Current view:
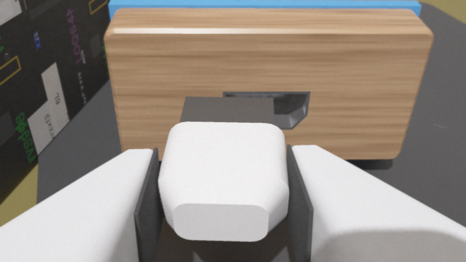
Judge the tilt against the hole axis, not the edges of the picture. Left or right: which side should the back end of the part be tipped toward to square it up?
Right
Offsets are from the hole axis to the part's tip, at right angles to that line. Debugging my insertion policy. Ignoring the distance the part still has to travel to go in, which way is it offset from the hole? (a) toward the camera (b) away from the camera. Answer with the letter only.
a
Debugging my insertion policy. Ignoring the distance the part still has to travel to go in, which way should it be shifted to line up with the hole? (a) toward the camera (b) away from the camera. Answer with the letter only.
b
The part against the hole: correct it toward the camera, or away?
away
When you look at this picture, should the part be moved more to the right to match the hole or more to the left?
right
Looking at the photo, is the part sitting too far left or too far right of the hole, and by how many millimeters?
Too far left, 10.0 mm
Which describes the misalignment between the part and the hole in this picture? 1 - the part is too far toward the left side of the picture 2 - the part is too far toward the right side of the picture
1
